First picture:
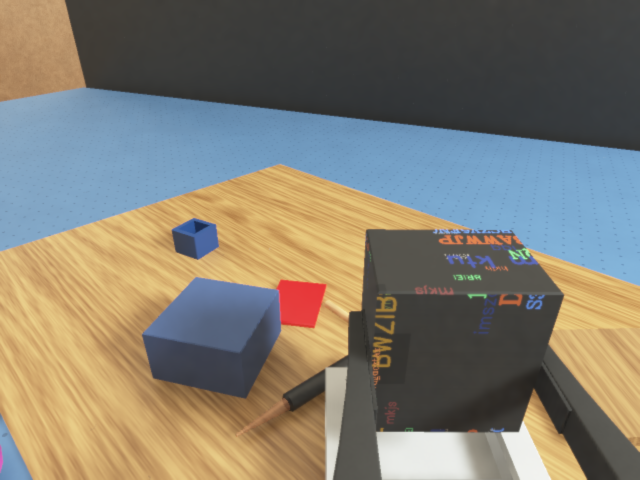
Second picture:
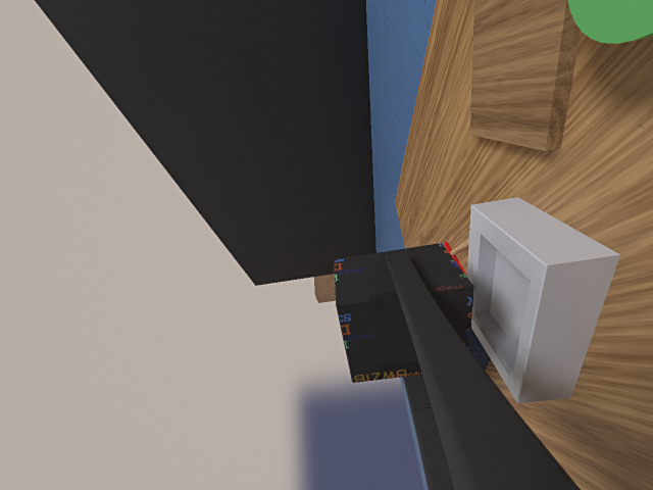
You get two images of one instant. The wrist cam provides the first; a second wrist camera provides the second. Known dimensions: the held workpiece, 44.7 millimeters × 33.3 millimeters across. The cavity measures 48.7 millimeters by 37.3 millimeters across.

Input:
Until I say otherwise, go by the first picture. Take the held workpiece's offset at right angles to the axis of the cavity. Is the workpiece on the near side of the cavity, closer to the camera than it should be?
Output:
No
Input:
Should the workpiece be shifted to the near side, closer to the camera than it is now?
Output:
Yes
